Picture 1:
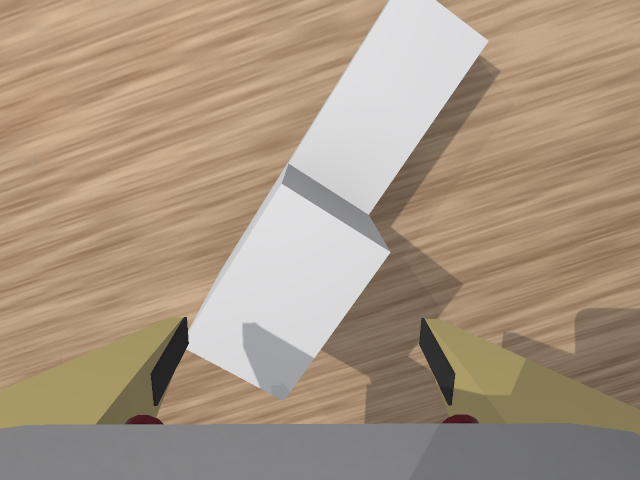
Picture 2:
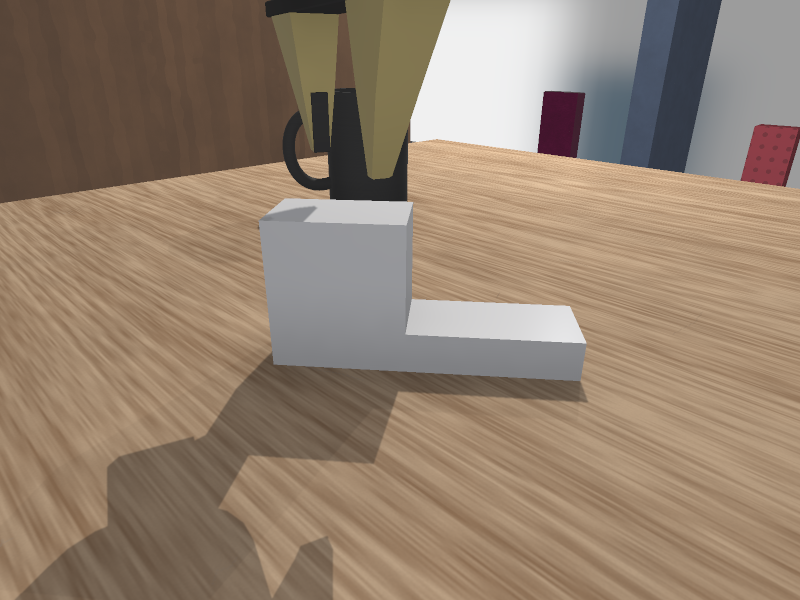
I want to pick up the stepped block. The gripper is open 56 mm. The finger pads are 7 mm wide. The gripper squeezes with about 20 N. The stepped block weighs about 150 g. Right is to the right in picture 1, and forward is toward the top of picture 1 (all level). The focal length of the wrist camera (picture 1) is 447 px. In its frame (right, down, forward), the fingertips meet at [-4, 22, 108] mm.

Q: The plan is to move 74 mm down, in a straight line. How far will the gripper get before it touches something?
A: About 21 mm

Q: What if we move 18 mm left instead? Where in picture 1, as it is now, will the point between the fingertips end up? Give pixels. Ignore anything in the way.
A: [229, 331]

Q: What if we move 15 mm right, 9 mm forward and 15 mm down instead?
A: [361, 272]

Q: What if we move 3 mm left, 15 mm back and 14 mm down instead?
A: [294, 356]

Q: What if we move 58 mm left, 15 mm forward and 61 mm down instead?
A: [144, 214]

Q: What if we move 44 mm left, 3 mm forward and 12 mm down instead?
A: [138, 301]

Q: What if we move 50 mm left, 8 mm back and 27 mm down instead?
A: [141, 313]

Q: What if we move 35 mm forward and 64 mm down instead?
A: [304, 158]

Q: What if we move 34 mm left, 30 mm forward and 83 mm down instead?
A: [218, 164]
